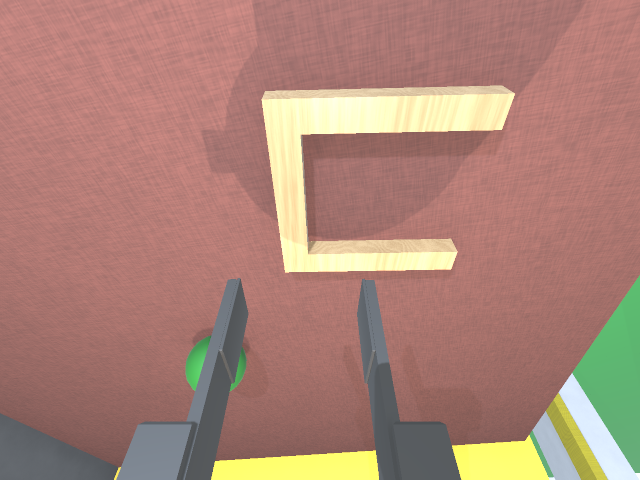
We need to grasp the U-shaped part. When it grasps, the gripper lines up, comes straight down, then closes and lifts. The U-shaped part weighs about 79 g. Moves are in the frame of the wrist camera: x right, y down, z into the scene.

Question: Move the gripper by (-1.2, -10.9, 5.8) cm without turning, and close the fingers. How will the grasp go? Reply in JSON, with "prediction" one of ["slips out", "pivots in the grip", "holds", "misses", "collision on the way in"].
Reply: {"prediction": "collision on the way in"}

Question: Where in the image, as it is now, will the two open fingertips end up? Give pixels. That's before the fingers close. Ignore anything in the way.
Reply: (247, 95) and (326, 96)

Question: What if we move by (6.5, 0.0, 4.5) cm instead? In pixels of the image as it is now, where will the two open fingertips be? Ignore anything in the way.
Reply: (382, 282) and (467, 282)

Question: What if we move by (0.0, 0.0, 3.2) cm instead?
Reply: (259, 285) and (351, 285)

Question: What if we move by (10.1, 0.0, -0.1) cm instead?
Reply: (491, 296) and (605, 297)
